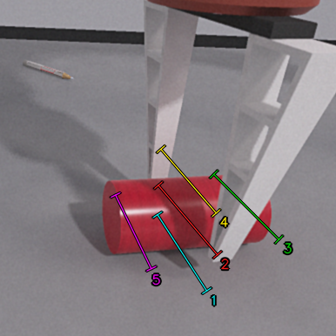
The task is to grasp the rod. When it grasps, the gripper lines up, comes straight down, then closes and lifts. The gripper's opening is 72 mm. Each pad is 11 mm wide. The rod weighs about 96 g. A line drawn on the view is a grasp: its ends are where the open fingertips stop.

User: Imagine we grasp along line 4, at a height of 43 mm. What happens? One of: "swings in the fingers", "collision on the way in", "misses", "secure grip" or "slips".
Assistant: misses
